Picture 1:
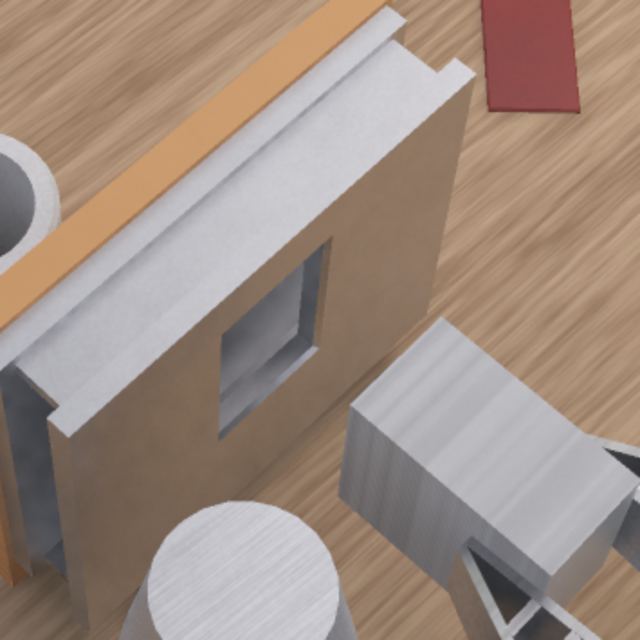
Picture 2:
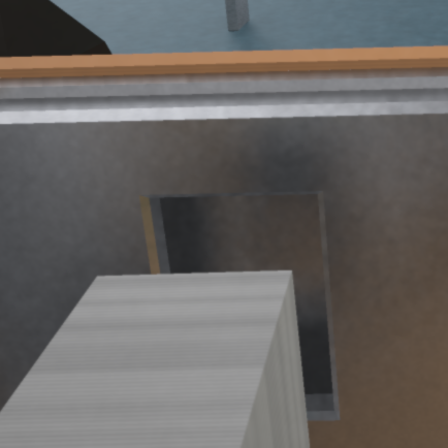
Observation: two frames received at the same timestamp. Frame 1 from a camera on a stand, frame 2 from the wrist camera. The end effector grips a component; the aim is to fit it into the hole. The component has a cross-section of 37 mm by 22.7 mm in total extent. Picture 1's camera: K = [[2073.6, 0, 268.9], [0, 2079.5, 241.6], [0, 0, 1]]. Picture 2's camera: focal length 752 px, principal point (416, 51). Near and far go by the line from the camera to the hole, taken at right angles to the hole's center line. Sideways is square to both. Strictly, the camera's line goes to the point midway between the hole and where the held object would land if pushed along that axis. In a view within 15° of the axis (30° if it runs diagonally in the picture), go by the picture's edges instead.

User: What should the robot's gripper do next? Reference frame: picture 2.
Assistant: Move the component 5.5 mm to the far side. Then guide it straight in.

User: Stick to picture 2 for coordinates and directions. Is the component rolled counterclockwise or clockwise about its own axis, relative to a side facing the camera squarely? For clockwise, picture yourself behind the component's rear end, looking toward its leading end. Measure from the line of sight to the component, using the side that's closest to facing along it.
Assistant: counterclockwise

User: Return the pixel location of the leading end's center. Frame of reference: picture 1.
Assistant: (387, 409)

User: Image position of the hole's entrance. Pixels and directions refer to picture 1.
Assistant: (273, 342)

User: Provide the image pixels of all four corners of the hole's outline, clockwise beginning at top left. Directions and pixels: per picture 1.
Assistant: (225, 334), (328, 241), (316, 349), (222, 436)

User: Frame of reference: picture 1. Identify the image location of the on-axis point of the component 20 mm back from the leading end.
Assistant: (475, 483)

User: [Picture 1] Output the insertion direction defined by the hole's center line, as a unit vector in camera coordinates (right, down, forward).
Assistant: [-0.72, -0.61, 0.33]

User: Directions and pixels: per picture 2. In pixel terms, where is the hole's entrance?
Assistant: (244, 313)

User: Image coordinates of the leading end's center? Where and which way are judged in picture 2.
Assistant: (213, 403)

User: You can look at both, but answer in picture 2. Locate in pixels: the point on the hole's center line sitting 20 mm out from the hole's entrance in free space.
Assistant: (209, 408)

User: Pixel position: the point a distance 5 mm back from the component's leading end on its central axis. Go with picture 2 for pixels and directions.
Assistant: (201, 435)

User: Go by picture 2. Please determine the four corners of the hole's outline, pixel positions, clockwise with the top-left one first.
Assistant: (146, 200), (316, 197), (333, 415), (179, 417)

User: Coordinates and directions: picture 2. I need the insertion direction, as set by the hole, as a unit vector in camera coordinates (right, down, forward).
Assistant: [0.01, -0.29, 0.96]

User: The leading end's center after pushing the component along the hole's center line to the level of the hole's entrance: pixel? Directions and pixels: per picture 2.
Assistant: (256, 285)

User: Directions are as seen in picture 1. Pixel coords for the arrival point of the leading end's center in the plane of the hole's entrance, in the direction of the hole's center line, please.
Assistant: (283, 320)
